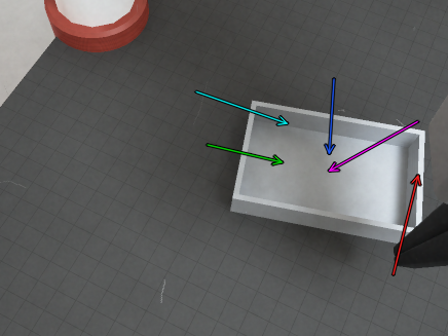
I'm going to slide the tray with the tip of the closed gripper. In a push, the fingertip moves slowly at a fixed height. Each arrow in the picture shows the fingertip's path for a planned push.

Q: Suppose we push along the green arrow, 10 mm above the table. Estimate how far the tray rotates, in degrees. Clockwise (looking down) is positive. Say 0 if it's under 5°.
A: 0
